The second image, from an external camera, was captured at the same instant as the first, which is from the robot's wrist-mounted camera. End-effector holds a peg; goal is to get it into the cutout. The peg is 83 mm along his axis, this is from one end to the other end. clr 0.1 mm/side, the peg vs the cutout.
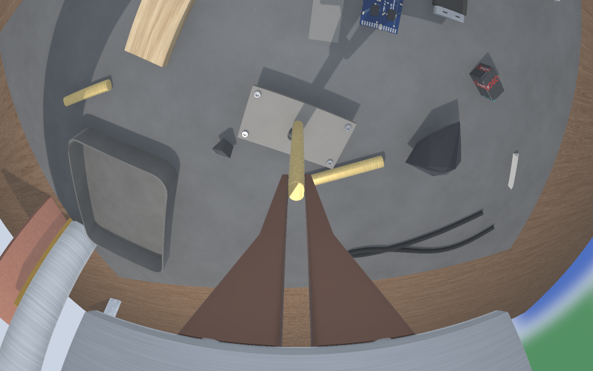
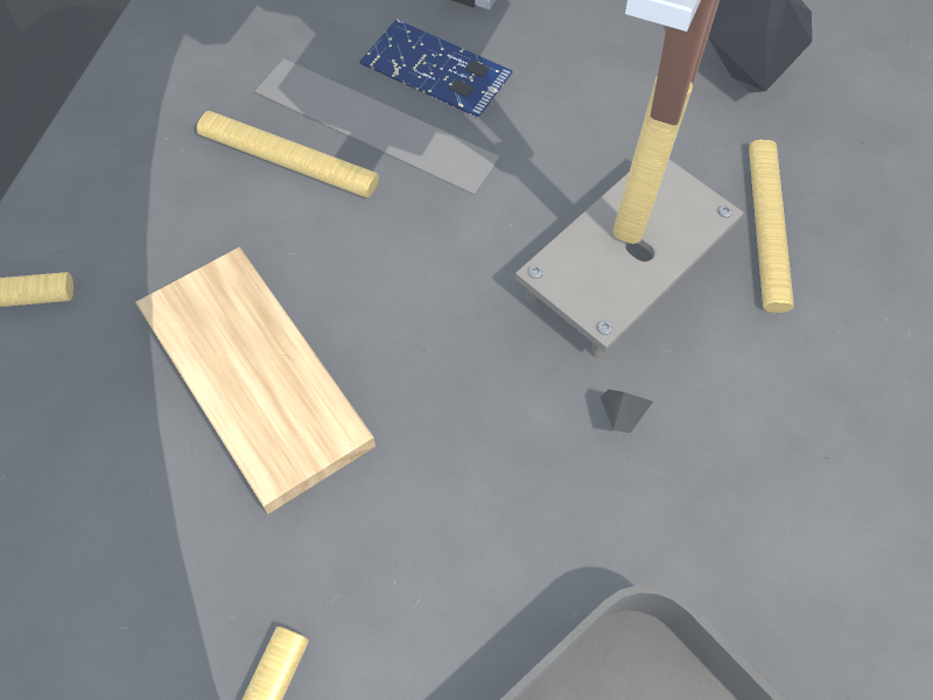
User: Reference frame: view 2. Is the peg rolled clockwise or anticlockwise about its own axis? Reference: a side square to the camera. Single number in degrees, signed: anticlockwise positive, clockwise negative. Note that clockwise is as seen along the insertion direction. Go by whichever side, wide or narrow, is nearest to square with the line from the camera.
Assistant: -4.6
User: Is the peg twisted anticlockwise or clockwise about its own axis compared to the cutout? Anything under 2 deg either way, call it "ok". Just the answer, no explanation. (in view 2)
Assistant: anticlockwise
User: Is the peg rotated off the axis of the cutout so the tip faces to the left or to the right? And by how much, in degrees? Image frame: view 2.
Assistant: 0.0 deg
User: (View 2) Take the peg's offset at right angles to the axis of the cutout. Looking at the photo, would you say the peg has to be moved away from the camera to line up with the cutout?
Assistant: No
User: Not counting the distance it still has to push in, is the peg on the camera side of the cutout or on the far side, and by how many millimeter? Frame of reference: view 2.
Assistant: On the far side, 3.6 mm.
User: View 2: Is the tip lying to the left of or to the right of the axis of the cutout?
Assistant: left
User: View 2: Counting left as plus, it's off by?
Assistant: 6.4 mm
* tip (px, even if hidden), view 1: (297, 127)
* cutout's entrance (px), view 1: (293, 134)
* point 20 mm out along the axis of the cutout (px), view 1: (293, 144)
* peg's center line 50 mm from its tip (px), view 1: (297, 158)
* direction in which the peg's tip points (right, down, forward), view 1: [0.01, -0.59, 0.81]
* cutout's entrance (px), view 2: (640, 248)
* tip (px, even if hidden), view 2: (627, 233)
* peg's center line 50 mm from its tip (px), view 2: (653, 150)
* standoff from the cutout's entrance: 2.1 mm
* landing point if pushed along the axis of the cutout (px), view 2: (626, 236)
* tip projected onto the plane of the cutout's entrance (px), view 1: (297, 126)
